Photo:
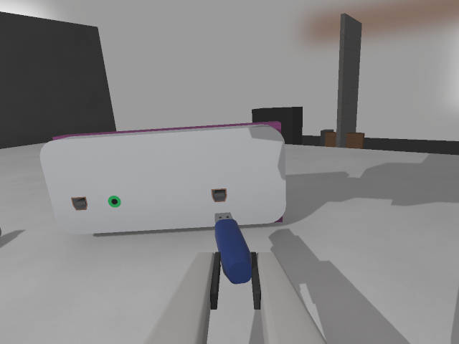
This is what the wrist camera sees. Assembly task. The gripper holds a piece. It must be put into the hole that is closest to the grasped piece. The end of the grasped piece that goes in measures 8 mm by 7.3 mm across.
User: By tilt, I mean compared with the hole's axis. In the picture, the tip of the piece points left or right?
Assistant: left

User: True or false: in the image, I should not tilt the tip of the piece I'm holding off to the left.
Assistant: True

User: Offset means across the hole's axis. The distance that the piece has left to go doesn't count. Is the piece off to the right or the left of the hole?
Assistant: It's off to the right.

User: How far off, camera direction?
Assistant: 1.1 mm too close to the camera.

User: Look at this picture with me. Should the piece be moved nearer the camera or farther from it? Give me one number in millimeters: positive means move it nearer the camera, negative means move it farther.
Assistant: -1.1 mm

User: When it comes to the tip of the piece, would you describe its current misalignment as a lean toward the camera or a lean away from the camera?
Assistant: Away
